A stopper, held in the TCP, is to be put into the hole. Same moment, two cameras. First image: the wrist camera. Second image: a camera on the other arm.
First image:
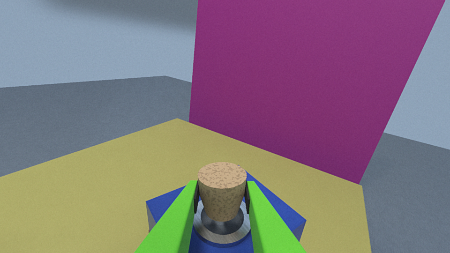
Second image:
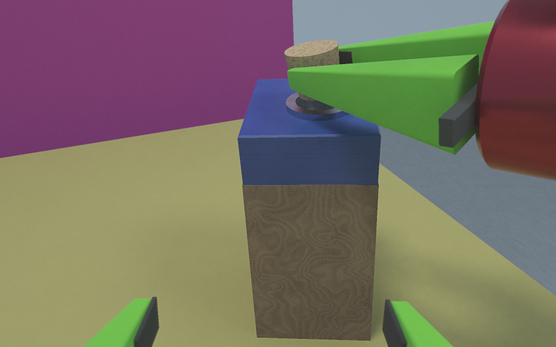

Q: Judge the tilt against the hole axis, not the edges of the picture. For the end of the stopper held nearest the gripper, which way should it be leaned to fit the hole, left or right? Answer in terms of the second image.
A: right

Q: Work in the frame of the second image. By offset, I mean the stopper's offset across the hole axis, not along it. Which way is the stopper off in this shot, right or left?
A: It's off to the left.

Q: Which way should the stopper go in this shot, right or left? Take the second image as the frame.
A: It should go right.

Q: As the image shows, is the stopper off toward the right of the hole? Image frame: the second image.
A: No
